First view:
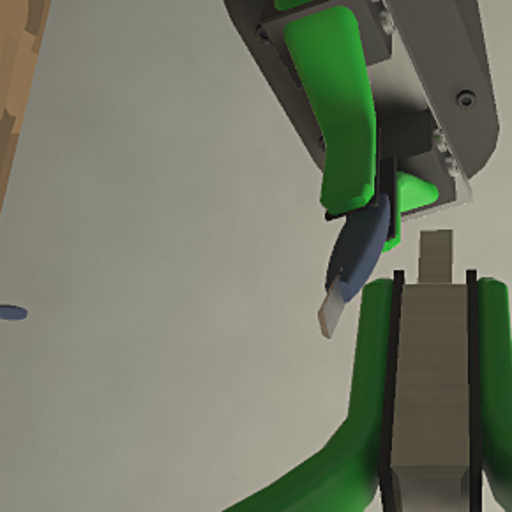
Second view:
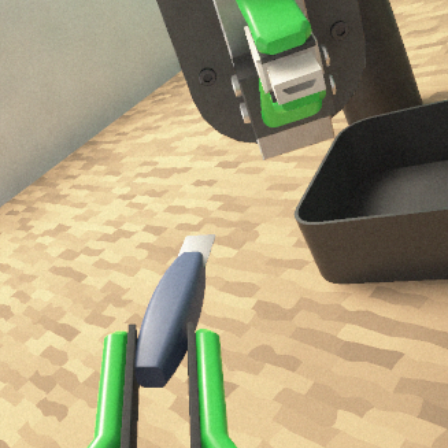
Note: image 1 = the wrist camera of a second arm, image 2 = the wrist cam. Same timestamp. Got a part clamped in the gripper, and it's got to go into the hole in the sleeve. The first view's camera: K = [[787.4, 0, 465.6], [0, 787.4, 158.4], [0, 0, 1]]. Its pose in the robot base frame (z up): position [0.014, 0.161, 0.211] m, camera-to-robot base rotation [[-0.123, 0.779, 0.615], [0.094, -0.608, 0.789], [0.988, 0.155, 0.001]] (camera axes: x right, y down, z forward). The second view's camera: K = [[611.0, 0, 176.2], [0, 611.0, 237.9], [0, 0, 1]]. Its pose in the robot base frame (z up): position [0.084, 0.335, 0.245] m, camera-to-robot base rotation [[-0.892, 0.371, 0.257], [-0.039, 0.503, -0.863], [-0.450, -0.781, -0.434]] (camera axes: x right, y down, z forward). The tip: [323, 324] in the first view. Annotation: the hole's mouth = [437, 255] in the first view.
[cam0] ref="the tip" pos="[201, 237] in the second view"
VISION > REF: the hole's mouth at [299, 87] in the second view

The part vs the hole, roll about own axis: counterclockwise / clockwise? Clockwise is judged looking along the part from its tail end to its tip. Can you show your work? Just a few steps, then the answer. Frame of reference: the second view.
Across its tip, its midline runs from [187, 238] to [216, 236]
Matched to the hole, that would run from [187, 240] to [216, 234]
So it's rolled about 7° clockwise
So: clockwise
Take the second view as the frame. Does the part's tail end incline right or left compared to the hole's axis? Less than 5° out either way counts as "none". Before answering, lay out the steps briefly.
Tip at [201, 237]
30 mm back along its center line: [162, 343]
If it were straight, that would be at [212, 357]
The difference has a component of 43.7 px left
At about 6.82 px/mm, that's 43.7 / 6.82 = 6.4 mm
Its tail end leans asin(6.4 / 30) = 12° that way, so its tip points right
So: left
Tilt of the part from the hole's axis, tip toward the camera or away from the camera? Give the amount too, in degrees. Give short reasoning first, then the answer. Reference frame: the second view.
Tip at [201, 237]
30 mm back along its center line: [162, 343]
If it were straight, that would be at [212, 357]
The difference has a component of 19.3 px toward the camera
At about 5.01 px/mm, that's 19.3 / 5.01 = 3.9 mm
Its tail end leans asin(3.9 / 30) = 7° that way, so its tip points away from the camera
So: 7° away
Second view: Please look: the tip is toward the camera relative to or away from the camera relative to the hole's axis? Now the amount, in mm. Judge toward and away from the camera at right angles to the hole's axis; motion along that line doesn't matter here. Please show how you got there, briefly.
The second view: tip at [201, 237], hole at [299, 87]
The first view: tip at [323, 324], hole at [437, 255]
Let g be the gap along the axis, d the offset away from the second view's camera, and s the offset to the right in the second view
s ≈ -23.1 mm
In the second view it looks 16.1 mm out along the axis: 0.42 g + 0.88 d + 0.22 s = 16.1
In the first view it looks -10.7 mm out along the axis: 0.72 g - 0.08 d + 0.69 s = -10.7
Solving: g = 9.4 mm, d = 19.6 mm
So: 19.6 mm away
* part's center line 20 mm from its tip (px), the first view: [356, 251]
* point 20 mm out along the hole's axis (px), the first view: [439, 153]
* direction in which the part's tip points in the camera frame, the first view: [-0.13, 0.45, -0.88]
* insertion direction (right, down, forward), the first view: [0.01, 0.63, -0.78]
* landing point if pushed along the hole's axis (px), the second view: [199, 209]
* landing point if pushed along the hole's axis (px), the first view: [314, 378]
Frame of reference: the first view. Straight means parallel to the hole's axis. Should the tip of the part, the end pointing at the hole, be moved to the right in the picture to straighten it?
Yes
